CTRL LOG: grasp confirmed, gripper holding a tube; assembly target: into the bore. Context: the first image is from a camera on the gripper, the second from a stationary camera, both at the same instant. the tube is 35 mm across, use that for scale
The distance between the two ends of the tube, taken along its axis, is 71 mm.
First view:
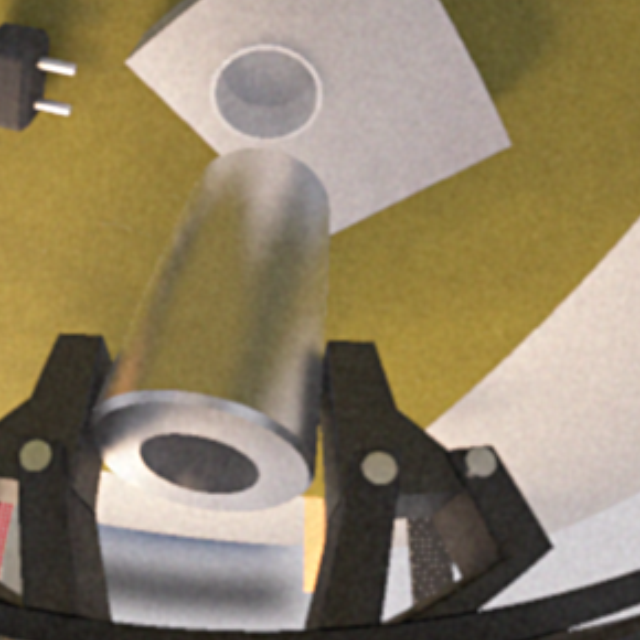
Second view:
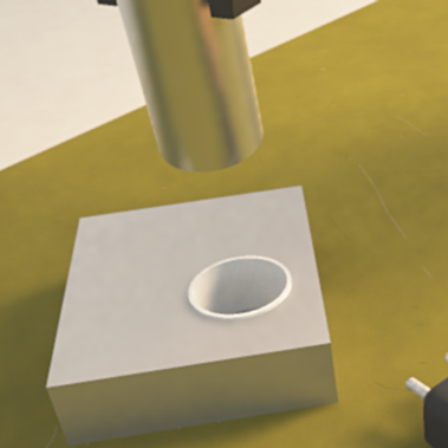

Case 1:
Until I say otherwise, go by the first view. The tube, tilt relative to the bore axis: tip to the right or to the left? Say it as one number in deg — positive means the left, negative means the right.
-6

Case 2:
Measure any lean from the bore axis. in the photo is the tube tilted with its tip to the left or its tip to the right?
right

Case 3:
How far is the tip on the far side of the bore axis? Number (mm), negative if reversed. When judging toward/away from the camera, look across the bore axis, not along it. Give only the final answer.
0.1

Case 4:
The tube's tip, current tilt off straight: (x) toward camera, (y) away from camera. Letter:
y

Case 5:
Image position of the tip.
[260, 210]

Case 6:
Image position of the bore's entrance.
[266, 96]

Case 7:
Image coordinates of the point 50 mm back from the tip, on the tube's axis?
[222, 364]

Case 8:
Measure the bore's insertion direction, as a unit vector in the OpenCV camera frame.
[0.02, -0.76, 0.65]

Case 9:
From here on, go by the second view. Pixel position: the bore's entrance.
[239, 285]

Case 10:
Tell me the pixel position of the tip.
[210, 138]

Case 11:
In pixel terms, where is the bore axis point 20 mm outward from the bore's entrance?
[230, 240]

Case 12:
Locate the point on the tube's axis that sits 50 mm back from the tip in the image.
[179, 3]

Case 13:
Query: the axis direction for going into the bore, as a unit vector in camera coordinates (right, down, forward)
[0.09, 0.81, 0.58]

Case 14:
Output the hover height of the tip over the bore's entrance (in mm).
60.8 mm

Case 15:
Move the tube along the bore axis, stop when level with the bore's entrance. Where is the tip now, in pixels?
[240, 285]

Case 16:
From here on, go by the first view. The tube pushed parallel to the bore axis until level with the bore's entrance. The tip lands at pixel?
[265, 96]

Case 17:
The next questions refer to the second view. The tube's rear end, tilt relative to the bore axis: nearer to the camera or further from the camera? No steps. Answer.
Nearer

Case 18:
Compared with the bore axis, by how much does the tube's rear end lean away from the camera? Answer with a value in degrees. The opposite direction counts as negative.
-10
